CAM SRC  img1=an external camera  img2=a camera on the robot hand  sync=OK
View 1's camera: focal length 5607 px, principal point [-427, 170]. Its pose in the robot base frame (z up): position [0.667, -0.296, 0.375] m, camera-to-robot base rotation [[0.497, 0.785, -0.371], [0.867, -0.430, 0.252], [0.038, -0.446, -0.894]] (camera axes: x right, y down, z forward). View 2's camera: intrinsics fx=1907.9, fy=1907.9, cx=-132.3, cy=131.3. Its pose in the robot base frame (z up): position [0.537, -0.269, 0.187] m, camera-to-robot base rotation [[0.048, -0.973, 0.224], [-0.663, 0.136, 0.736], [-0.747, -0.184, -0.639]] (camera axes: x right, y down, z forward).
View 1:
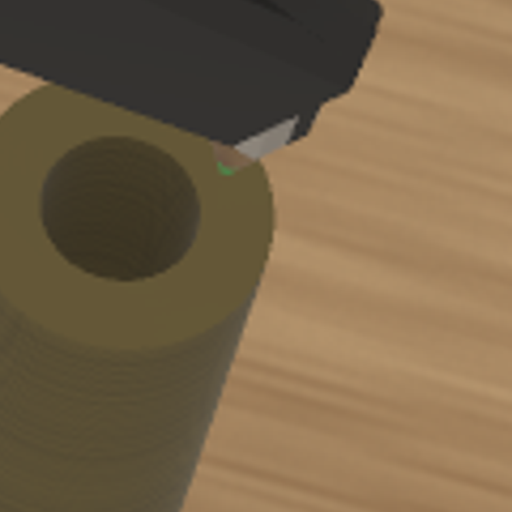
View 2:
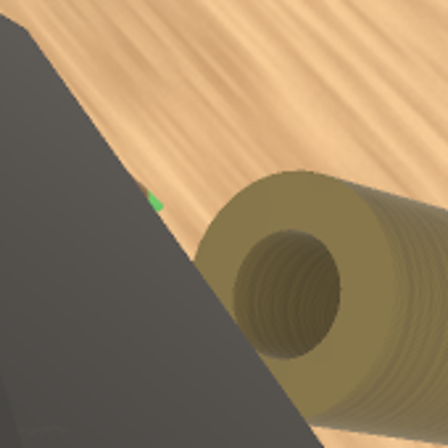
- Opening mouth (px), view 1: [120, 208]
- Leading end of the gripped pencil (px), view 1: [225, 169]
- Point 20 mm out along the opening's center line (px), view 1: [163, 56]
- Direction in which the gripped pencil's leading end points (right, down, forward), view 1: [-0.06, 0.38, 0.92]
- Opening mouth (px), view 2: [285, 294]
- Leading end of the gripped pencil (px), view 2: [159, 207]
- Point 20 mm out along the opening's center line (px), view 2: [108, 256]
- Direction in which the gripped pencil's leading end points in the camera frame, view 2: [0.73, 0.25, 0.63]
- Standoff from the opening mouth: 12 mm
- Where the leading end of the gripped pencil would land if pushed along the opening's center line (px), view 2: [259, 231]
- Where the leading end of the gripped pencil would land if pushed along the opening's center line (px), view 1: [198, 256]

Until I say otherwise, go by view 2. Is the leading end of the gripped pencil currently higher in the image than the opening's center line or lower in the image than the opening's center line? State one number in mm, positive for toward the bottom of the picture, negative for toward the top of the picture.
-4

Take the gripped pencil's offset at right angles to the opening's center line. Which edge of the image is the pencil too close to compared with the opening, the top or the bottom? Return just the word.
top

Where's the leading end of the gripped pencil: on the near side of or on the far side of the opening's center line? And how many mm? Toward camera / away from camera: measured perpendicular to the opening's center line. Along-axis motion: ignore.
Far side, 4 mm

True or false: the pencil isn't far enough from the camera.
False
